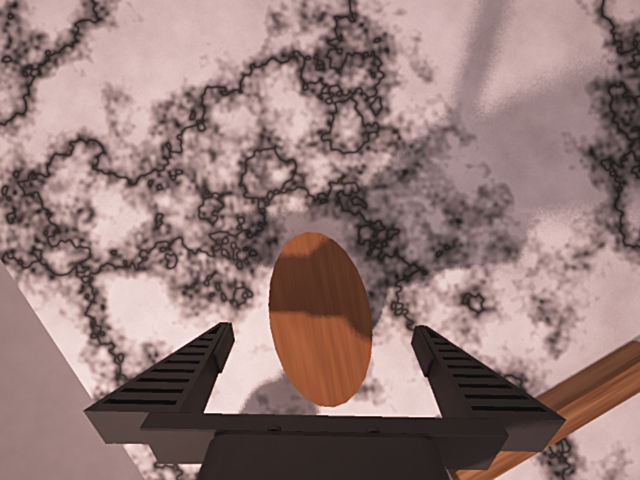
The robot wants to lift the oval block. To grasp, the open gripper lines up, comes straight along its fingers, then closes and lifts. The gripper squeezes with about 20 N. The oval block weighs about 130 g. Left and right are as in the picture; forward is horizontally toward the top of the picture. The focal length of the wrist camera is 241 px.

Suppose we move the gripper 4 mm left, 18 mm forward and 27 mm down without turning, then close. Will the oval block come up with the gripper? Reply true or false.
true

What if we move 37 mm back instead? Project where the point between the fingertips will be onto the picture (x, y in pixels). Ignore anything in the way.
(323, 396)

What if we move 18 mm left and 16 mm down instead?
(294, 322)

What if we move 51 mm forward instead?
(323, 243)
